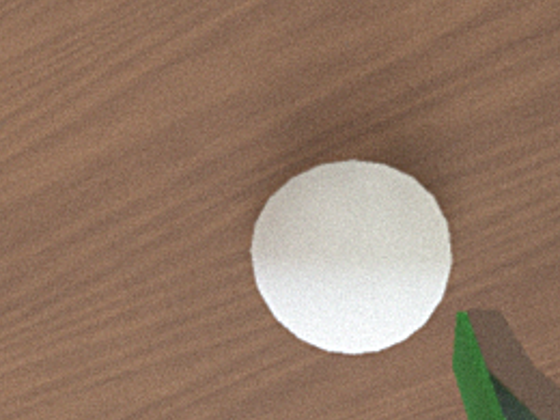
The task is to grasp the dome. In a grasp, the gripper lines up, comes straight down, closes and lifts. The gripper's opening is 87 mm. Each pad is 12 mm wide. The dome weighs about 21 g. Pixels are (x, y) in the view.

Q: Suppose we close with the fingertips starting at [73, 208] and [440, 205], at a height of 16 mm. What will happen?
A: A finger catches its edge, and pushes it aside.
